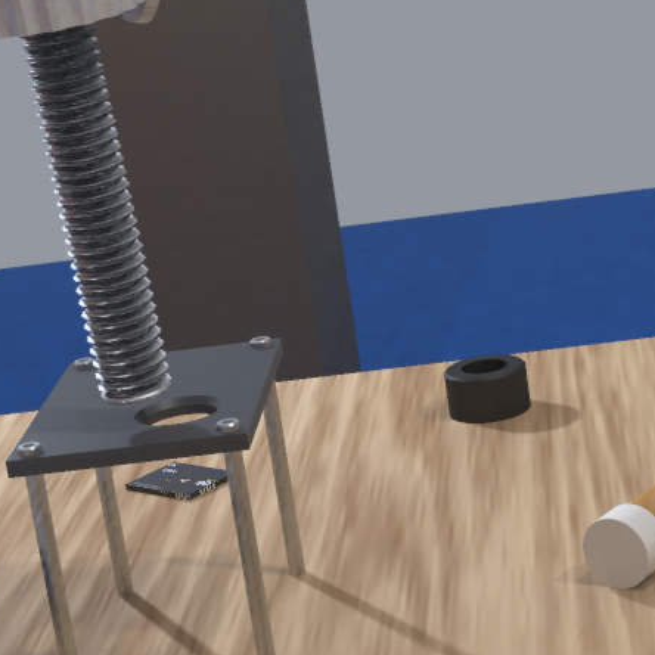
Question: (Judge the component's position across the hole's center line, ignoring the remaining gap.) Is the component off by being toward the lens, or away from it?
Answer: Toward the lens, 4.0 mm.

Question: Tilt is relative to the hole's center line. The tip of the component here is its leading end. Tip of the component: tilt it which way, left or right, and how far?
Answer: 2° to the left

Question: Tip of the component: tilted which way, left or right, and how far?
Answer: 2° to the right

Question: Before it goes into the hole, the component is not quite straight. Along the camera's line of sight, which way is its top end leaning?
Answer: Toward the camera

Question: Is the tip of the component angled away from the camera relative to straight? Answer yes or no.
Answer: yes

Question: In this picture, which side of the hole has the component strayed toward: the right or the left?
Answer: It has strayed toward the left.

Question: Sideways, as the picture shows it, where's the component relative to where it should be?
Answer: Too far left
